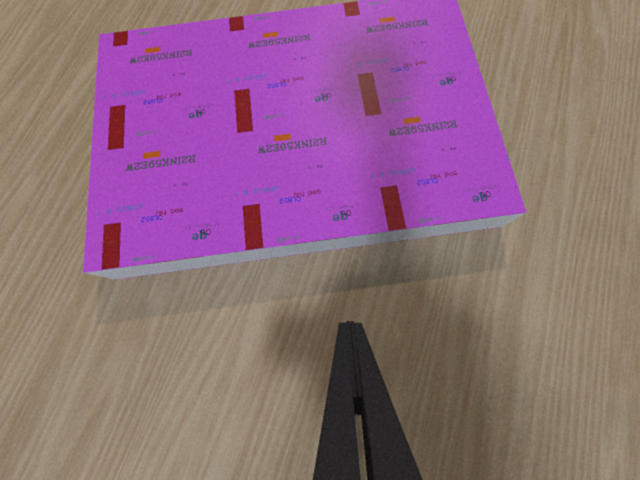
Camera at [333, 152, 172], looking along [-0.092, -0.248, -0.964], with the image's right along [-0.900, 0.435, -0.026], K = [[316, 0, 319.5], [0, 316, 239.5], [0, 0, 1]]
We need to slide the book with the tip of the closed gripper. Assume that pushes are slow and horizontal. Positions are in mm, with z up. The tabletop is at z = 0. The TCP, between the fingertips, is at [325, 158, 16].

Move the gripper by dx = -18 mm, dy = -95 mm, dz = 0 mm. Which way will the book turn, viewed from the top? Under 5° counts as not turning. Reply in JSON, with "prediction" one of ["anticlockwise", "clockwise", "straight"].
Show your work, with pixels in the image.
The push goes from [349, 329] to [301, 154].
In the image, it goes mostly up.
The center of mass is at [292, 127]. Projected to the push's height, it's at [291, 122].
The push's line passes through the center of mass.
Pushing up, through the center of mass, slides it with almost no turn.
Answer: {"prediction": "straight"}

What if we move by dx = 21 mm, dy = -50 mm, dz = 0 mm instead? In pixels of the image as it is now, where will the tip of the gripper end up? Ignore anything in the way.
[268, 255]
